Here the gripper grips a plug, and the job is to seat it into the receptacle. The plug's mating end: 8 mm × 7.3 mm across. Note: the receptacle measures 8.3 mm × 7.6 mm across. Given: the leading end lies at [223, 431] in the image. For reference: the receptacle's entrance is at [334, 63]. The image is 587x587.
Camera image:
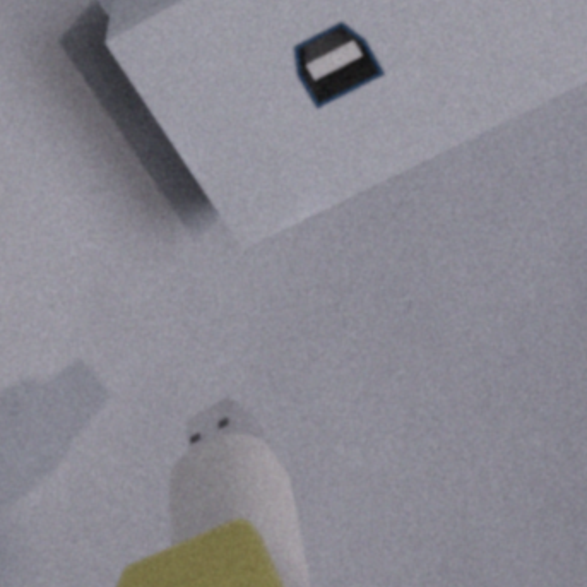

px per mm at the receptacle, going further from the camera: 7.7
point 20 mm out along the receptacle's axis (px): [344, 139]
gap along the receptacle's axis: 32.5 mm
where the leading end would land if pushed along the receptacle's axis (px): [225, 277]
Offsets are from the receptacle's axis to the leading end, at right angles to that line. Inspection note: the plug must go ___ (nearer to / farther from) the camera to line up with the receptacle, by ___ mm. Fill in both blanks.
Nearer to, 29.7 mm
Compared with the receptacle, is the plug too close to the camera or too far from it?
Too far
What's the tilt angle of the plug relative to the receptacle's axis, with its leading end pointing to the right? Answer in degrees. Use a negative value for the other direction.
-4
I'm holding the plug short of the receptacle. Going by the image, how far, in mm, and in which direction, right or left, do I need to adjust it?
14.9 mm, right
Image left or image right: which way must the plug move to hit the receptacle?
Image right
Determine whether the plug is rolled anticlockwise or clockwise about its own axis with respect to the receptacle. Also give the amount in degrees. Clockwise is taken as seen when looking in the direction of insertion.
0°
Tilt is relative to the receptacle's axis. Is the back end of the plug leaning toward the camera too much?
Yes
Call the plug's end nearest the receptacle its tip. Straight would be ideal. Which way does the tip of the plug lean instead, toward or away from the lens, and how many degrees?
Away from the lens, 10°
